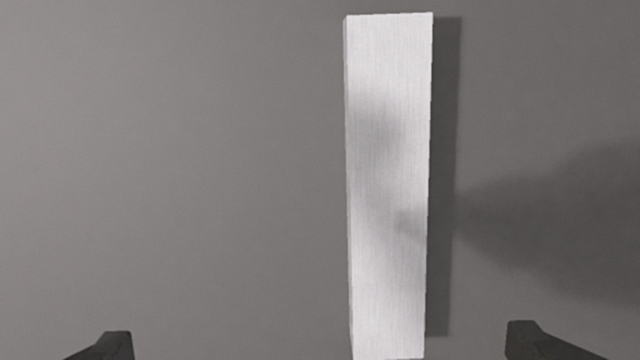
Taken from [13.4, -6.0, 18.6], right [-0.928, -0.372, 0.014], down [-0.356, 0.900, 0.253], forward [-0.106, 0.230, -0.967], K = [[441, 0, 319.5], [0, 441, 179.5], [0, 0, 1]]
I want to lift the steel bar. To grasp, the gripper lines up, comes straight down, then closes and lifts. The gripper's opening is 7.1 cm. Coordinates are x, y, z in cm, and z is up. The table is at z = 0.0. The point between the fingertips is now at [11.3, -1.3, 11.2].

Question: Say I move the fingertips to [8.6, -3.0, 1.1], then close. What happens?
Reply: It's held firmly, and lifts cleanly.
